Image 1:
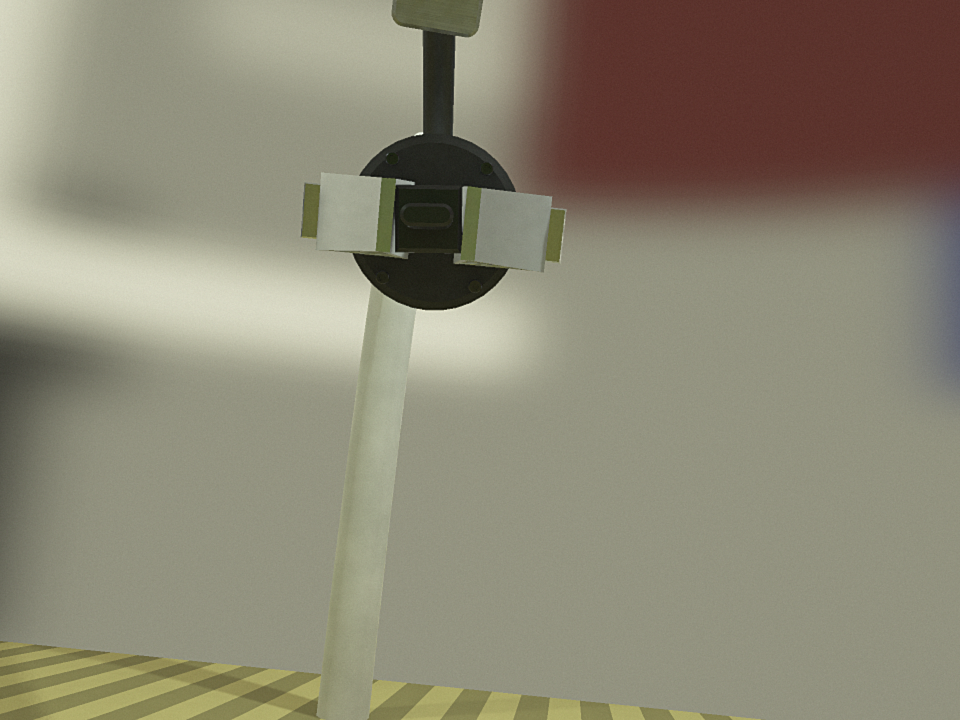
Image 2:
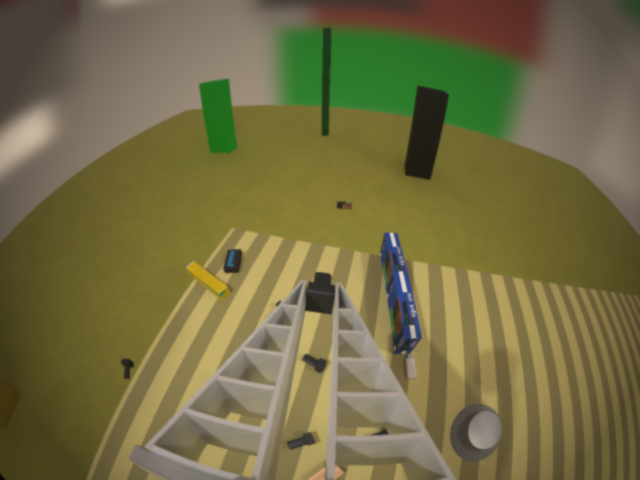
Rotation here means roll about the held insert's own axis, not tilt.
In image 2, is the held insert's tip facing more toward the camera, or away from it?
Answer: away

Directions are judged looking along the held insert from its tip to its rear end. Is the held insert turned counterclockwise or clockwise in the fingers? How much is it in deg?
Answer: 5° counterclockwise

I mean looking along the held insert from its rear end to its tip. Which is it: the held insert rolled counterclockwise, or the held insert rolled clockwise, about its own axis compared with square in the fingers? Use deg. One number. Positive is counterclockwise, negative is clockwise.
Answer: -5
